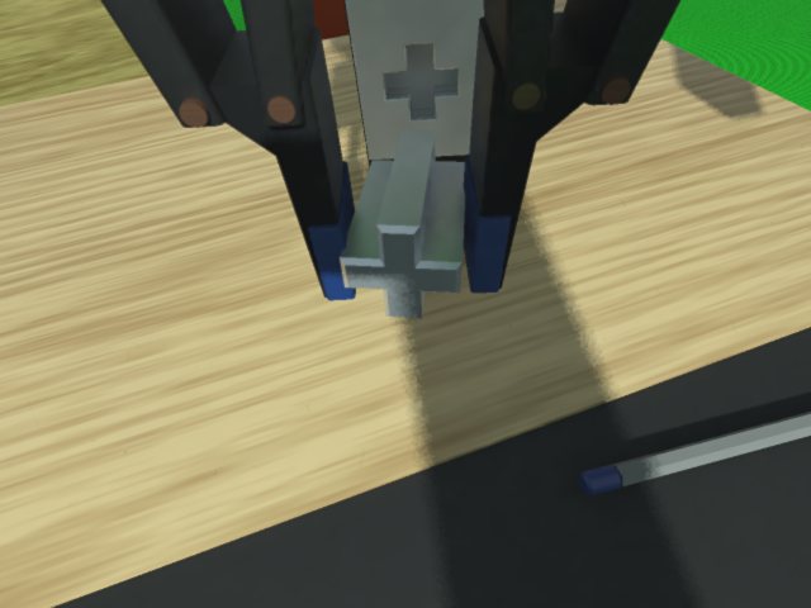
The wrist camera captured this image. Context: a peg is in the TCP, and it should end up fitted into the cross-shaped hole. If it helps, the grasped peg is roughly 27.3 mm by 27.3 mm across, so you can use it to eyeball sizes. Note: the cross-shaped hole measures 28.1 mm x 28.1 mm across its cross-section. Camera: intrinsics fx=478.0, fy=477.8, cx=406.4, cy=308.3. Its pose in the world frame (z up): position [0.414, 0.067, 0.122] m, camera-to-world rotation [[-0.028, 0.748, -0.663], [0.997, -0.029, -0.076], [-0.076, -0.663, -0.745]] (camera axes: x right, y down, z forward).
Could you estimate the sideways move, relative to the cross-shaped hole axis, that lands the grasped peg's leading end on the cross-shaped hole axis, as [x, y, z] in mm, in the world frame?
[0.0, -0.1, 0.0]

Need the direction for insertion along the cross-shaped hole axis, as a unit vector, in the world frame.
[-1.00, 0.00, 0.00]

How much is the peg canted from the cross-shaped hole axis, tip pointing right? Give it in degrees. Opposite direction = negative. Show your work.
Tip at (419, 173)
30 mm back along its center line: (408, 233)
If it were straight, that would be at (418, 239)
The difference has a component of 9.8 px left
At about 3.95 px/mm, that's 9.8 / 3.95 = 2.5 mm
Its back end leans asin(2.5 / 30) = 5° that way, so its tip points right
Final answer: 5

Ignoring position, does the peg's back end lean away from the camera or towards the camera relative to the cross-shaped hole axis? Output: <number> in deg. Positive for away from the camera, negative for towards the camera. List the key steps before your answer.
If it were straight, the peg would be seen about 33° from end-on
It's seen about 29° from end-on
Its back end leans 33 - 29 = 4° towards the camera, so its tip points away from the camera
Final answer: -4

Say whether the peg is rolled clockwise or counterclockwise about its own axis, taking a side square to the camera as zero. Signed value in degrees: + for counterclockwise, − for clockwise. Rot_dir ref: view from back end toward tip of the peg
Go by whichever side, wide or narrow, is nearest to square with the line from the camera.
11
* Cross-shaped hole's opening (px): (421, 85)
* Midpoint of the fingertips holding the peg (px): (411, 261)
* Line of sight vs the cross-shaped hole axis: 23°
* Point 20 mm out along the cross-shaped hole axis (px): (420, 109)
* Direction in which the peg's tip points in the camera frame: [0.11, -0.70, 0.70]
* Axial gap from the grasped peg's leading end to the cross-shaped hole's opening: 59.8 mm
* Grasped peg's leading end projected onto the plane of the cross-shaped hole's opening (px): (421, 84)
